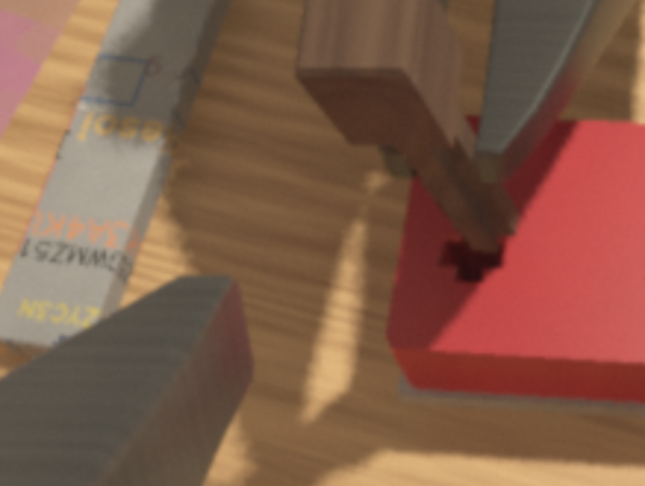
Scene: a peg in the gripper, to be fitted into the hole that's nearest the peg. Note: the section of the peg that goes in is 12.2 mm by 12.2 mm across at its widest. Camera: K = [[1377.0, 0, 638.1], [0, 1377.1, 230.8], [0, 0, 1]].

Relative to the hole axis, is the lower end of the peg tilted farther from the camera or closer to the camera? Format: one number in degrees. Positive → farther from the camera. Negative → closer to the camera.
7

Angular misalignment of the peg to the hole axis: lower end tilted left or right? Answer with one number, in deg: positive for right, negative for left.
6

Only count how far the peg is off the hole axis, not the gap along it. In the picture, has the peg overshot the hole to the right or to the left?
It has overshot to the right.

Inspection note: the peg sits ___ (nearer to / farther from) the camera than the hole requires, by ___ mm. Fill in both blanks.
Farther from, 1.9 mm

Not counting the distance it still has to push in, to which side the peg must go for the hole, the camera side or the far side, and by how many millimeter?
To the camera side, 1.9 mm.

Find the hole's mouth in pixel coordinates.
[472, 253]

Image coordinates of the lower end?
[489, 224]

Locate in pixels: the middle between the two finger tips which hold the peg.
[443, 168]

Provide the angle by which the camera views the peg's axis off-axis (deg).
22

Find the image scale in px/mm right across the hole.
4.7

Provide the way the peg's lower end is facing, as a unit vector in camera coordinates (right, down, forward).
[0.10, 0.31, 0.95]

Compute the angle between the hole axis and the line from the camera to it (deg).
27

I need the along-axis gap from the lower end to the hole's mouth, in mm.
6.6

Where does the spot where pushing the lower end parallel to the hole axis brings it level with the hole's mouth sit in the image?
[493, 238]
